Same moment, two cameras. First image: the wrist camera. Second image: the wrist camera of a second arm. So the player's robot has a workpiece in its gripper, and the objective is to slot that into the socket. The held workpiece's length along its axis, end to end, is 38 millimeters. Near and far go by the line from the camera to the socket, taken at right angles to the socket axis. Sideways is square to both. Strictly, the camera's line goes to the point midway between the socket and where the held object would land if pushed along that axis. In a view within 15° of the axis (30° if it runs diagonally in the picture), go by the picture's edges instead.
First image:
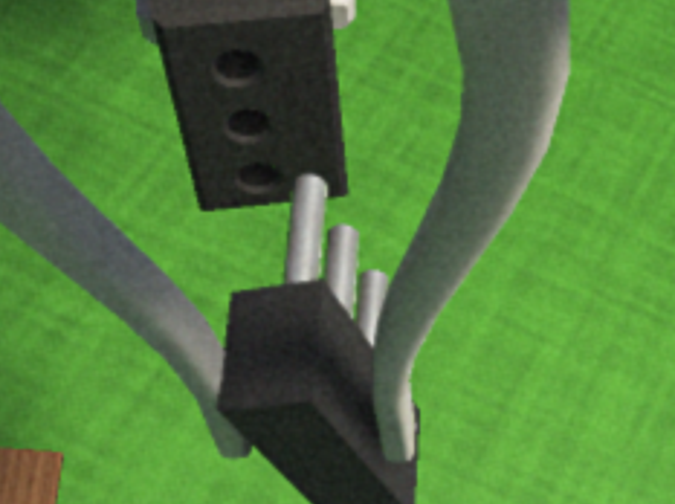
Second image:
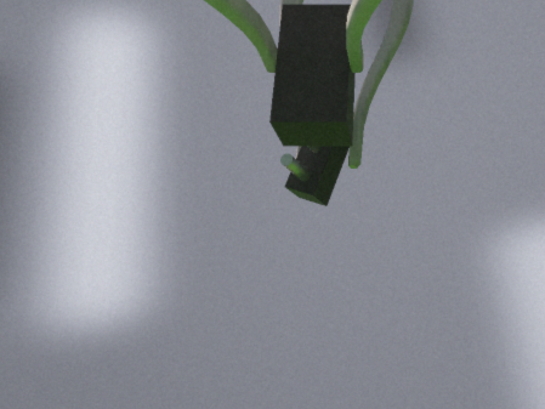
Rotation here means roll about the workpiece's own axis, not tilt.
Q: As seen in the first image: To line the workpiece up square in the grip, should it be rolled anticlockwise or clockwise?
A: clockwise
